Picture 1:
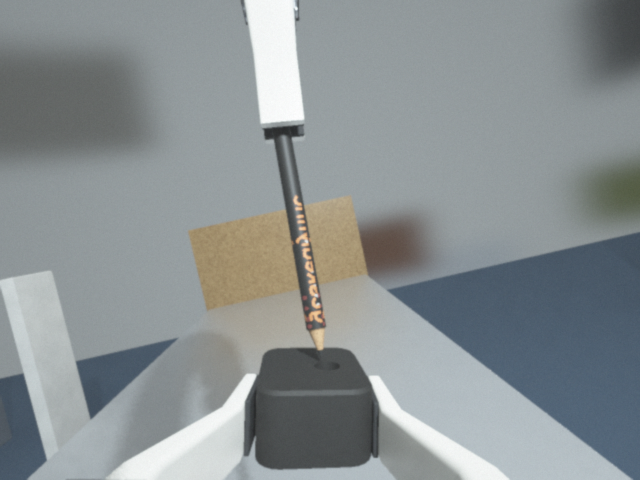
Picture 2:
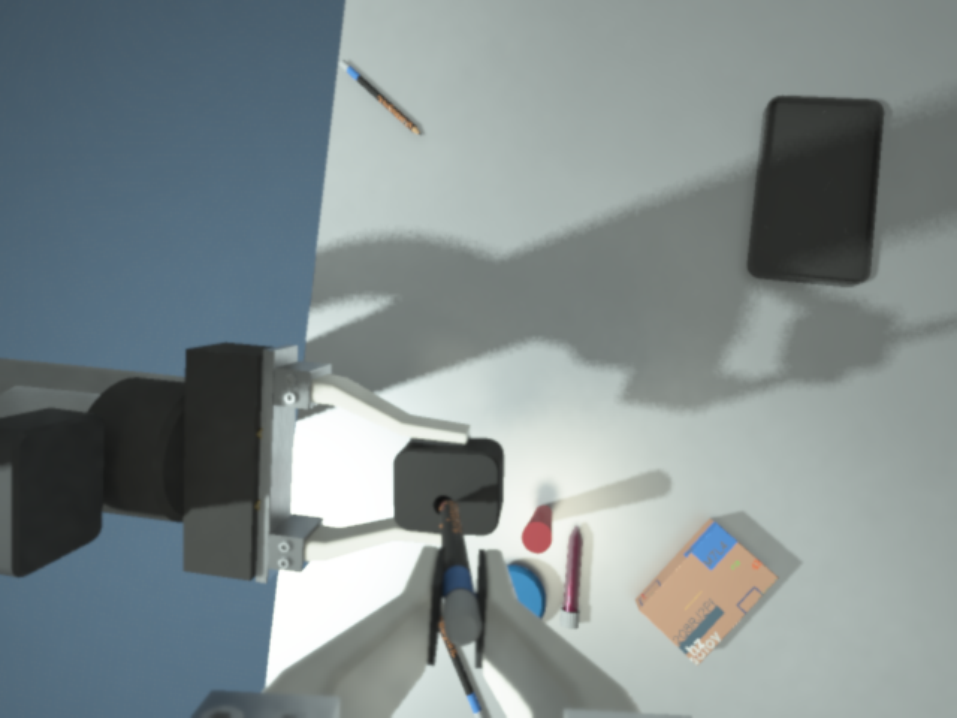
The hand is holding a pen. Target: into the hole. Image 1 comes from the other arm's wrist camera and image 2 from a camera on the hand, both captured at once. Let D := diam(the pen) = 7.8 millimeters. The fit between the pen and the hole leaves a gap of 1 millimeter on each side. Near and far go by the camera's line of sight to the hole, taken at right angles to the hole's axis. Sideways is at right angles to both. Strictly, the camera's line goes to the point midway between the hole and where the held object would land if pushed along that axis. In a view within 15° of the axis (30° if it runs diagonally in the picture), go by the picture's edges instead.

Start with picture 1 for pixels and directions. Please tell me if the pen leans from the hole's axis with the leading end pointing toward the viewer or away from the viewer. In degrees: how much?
11° toward
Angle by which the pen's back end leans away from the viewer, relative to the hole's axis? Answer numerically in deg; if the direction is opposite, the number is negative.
11
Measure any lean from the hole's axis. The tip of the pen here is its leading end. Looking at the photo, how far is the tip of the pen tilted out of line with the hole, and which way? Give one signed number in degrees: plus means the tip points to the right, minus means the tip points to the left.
12°
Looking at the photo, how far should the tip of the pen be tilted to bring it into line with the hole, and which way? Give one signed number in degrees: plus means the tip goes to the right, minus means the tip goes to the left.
-12°
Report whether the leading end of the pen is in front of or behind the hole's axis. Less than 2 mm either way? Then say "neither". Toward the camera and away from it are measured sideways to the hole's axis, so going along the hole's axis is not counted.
behind
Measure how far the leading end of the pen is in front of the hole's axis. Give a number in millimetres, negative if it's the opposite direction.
-3
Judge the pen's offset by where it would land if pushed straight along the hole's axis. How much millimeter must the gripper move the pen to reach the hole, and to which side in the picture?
2 mm to the right
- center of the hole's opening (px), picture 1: (327, 365)
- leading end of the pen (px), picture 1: (321, 356)
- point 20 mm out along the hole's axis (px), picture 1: (328, 311)
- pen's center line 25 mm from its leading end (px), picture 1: (309, 291)
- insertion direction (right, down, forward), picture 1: [-0.02, 1.00, 0.00]
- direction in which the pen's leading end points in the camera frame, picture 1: [0.18, 0.97, -0.19]
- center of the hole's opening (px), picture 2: (443, 505)
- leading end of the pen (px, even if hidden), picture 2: (448, 504)
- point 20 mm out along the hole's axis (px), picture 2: (434, 525)
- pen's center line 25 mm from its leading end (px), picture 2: (450, 517)
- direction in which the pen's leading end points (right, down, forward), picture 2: [-0.08, 0.06, 1.00]
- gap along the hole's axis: 3 mm
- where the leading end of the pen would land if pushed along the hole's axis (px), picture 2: (450, 501)
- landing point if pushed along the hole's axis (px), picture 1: (321, 363)
